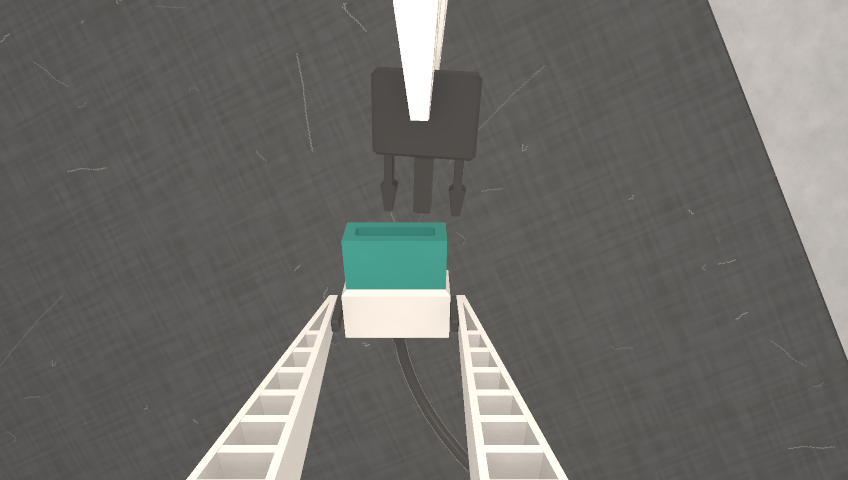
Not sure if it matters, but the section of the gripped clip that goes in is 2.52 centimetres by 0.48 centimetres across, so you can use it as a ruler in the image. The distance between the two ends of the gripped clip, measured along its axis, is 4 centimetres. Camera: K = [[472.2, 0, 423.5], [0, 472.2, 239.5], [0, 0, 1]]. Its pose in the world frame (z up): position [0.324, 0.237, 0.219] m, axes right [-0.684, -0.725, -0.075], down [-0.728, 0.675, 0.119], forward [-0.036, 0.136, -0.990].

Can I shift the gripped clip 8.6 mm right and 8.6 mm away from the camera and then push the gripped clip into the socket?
Not yet. That move goes the wrong way. Twist the gripped clip 7° counterclockwise, as seen from its back end. Shift the gripped clip 8.6 mm left and 8.6 mm away from the camera. Then push it straight in.
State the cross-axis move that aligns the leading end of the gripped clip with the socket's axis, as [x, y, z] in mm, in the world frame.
[8.8, 4.8, -7.0]
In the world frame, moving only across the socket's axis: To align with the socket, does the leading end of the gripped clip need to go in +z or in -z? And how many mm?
-z, 7.0 mm
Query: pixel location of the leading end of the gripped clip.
[422, 210]
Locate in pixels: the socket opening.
[395, 231]
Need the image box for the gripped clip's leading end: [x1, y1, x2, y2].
[383, 204, 460, 216]
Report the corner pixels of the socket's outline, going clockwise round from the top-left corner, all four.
[356, 227], [435, 227], [435, 235], [354, 235]
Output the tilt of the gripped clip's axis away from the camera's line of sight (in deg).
65°
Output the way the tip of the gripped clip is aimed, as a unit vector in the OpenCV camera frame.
[-0.03, 0.88, 0.48]
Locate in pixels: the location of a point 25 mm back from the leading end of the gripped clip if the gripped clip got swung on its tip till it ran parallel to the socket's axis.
[422, 128]
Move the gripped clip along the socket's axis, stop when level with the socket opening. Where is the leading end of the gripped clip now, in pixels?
[422, 243]
